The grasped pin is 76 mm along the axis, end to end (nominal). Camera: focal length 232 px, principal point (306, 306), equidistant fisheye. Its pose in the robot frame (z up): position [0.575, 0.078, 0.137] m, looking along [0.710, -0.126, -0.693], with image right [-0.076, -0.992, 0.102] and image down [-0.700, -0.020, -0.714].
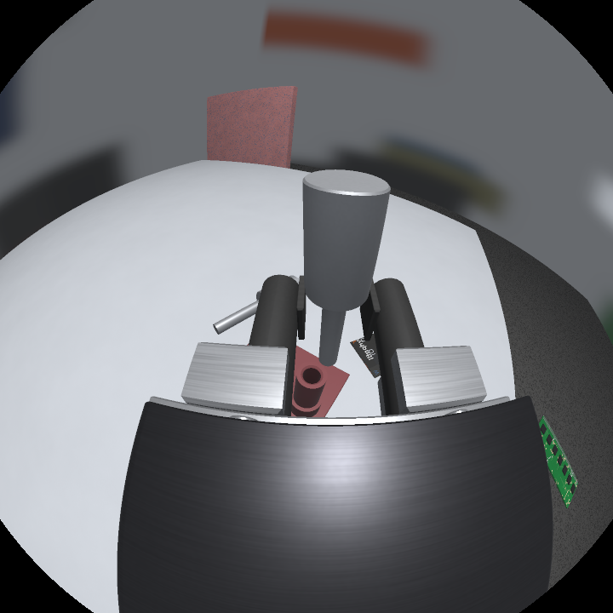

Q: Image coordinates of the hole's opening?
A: (312, 374)

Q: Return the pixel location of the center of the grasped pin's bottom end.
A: (327, 358)

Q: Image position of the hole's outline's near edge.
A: (309, 382)

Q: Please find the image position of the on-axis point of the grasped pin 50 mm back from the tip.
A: (338, 269)

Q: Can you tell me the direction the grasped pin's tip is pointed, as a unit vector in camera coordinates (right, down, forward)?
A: [0.01, 0.68, 0.73]

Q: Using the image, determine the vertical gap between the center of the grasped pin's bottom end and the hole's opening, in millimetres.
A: 7.4 mm

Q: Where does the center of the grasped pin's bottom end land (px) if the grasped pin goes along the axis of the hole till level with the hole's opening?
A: (325, 366)

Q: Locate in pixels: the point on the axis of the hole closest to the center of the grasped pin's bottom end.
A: (314, 366)

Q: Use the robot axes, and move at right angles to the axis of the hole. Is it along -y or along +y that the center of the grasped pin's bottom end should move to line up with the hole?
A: +y

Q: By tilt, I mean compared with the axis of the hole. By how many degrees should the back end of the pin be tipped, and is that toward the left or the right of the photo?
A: 5.2°, toward the right.

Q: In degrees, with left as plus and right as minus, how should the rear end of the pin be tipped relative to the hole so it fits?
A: -5.2°

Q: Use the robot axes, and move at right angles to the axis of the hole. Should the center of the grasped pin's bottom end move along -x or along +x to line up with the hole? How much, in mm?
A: -x, 4.2 mm

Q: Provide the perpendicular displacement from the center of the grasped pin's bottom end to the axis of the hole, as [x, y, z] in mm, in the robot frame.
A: [-4.2, 6.7, 0.0]

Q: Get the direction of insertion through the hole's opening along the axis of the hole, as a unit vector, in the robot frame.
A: [0.00, 0.00, -1.00]

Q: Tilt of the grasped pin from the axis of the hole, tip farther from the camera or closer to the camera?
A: farther

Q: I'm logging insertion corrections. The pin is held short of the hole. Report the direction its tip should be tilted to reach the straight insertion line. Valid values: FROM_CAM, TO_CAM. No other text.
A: TO_CAM

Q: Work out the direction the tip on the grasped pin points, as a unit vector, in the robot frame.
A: [0.04, -0.11, -0.99]

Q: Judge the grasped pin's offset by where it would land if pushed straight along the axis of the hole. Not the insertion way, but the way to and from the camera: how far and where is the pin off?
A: 6.3 mm too far from the camera

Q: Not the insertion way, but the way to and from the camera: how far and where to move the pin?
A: 6.3 mm closer to the camera
